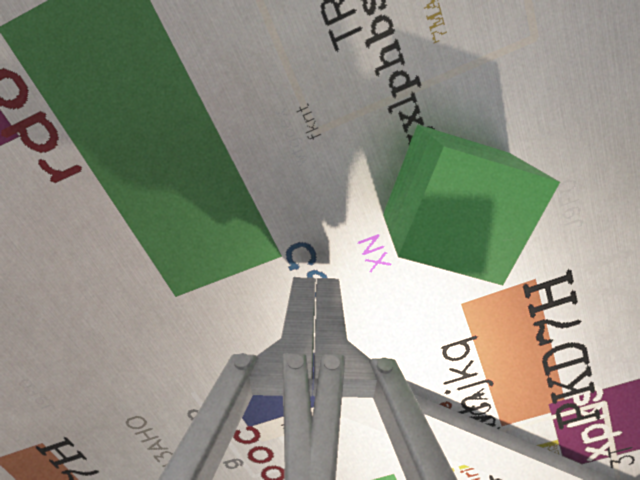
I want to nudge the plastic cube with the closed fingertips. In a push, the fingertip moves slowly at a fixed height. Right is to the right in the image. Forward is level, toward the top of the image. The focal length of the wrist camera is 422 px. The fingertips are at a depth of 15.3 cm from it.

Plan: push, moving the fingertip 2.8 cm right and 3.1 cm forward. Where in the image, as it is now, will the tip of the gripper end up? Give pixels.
(400, 207)

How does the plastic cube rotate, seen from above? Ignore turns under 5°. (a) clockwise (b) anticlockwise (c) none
a

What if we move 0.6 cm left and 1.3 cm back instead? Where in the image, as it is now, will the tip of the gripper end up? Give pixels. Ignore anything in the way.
(299, 316)

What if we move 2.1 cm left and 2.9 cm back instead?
(262, 350)

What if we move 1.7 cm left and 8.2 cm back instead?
(278, 446)

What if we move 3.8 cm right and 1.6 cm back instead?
(416, 322)
